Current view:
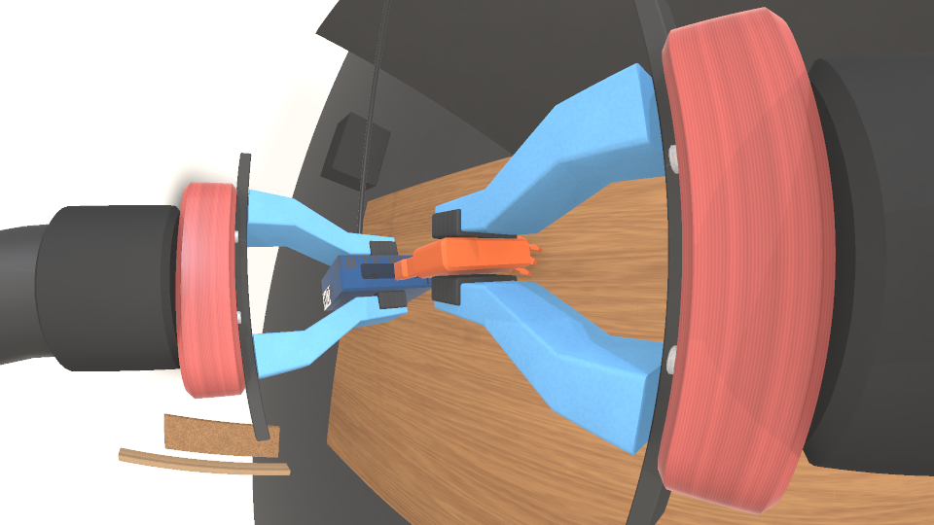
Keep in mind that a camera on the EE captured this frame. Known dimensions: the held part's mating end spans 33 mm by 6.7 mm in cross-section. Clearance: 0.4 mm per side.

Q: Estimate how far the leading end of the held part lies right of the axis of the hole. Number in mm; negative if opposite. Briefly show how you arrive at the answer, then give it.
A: Leading end at (427, 270), hole at (394, 270)
Gap along the axis ≈ 27.9 mm
Pushed straight in, it lands at (400, 288)
Its miss has a component of 7.3 px right
Scale that way ≈ 1.96 px/mm
Offset = 7.3 / 1.96 = 3.7 mm
So: 3.7
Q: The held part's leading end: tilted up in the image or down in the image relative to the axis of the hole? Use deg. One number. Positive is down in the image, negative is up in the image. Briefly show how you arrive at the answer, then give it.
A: Leading end at (427, 270)
30 mm back along its center line: (472, 258)
If it were straight, that would be at (468, 241)
The difference has a component of 14.5 px down in the image
At about 2.65 px/mm, that's 14.5 / 2.65 = 5.5 mm
Its rear end leans asin(5.5 / 30) = 11° that way, so its leading end points up in the image
So: -11
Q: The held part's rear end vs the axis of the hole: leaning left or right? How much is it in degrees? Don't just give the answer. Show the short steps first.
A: Leading end at (427, 270)
30 mm back along its center line: (472, 258)
If it were straight, that would be at (468, 241)
The difference has a component of 4.7 px right
At about 2.54 px/mm, that's 4.7 / 2.54 = 1.9 mm
Its rear end leans asin(1.9 / 30) = 4° that way, so its leading end points left
So: right, 4 degrees
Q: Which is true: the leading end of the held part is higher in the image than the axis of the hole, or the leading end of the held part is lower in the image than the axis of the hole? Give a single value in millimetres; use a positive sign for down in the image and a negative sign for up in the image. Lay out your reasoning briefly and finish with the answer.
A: Leading end at (427, 270), hole at (394, 270)
Gap along the axis ≈ 27.9 mm
Pushed straight in, it lands at (400, 288)
Its miss has a component of 16.7 px down in the image
Scale that way ≈ 1.96 px/mm
Offset = 16.7 / 1.96 = 8.5 mm
So: 8.5
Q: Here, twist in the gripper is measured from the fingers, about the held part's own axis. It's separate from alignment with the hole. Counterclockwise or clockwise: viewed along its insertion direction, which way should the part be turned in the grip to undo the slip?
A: It should be turned clockwise in the grip.
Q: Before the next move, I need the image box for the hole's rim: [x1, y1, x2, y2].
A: [360, 262, 426, 279]
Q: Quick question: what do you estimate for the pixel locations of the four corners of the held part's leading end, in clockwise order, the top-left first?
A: (393, 263), (455, 260), (457, 276), (395, 280)
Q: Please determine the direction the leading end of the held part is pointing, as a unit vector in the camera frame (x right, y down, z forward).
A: [-0.60, 0.15, 0.78]
